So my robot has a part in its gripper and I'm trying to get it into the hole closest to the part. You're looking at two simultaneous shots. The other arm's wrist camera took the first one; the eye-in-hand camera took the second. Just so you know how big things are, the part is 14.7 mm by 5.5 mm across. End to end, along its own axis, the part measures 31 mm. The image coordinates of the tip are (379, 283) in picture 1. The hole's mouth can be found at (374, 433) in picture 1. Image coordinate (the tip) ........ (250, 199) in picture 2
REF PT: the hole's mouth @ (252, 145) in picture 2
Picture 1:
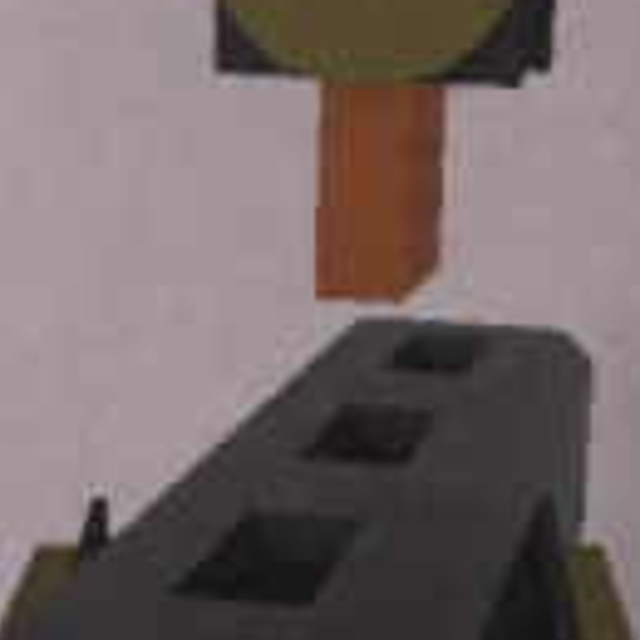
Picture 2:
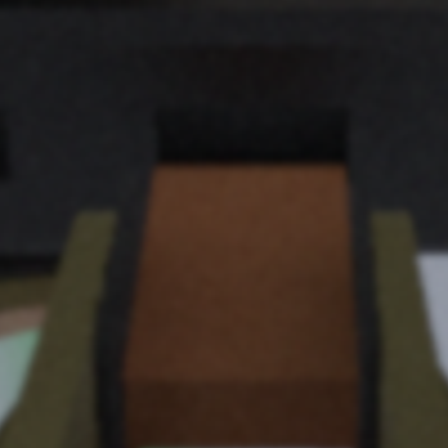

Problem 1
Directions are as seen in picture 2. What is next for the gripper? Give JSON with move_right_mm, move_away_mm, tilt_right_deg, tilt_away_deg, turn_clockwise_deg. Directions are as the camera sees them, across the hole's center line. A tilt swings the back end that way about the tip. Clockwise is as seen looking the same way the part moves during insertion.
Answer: {"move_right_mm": 0.0, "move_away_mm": 0.0, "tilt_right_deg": 0, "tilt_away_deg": 0, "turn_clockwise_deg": 0}
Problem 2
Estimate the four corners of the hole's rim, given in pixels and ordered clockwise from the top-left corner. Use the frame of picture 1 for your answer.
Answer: (346, 404), (444, 411), (405, 467), (296, 458)
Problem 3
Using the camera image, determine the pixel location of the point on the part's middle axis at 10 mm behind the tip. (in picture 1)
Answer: (385, 126)
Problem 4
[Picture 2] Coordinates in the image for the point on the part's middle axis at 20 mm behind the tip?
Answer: (244, 330)
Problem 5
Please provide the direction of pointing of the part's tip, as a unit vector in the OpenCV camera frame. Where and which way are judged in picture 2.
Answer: [0.00, -0.41, 0.91]
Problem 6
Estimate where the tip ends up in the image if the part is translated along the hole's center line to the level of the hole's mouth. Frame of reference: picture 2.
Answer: (252, 145)
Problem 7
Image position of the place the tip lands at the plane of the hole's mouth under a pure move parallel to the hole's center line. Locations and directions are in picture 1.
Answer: (374, 433)
